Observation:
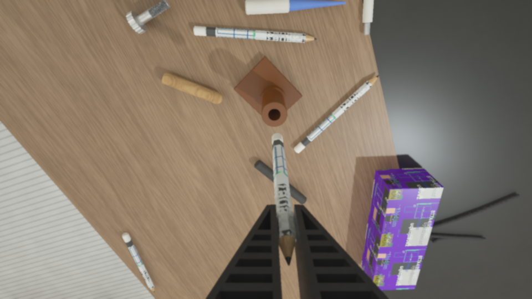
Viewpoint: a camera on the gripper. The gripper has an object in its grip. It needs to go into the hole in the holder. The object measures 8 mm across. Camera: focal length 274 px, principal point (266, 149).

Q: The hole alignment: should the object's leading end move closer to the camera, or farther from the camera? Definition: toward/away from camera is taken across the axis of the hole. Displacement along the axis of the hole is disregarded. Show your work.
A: Leading end at (277, 137), hole at (274, 114)
Gap along the axis ≈ 36.1 mm
Pushed straight in, it lands at (275, 121)
Its miss has a component of 6.4 px farther from the camera
Scale that way ≈ 1.11 px/mm
Offset = 6.4 / 1.11 = 5.8 mm
Answer: closer
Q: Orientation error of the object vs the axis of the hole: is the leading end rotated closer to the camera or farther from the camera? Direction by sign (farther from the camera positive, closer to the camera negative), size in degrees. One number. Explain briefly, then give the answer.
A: Leading end at (277, 137)
50 mm back along its center line: (280, 171)
If it were straight, that would be at (280, 171)
The difference has a component of 0.0 px farther from the camera
At about 1.5 px/mm, that's 0.0 / 1.5 = 0.0 mm
Its rear end leans asin(0.0 / 50) = 0° that way
Answer: 0
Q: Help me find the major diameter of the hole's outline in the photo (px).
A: 13 px
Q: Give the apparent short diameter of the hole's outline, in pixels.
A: 12 px
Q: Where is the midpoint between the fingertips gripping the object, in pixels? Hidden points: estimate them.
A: (284, 216)
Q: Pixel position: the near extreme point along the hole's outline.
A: (273, 108)
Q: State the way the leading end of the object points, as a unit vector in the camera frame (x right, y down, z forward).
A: [0.00, -0.43, 0.90]
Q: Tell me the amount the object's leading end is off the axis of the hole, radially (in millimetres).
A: 5.8 mm
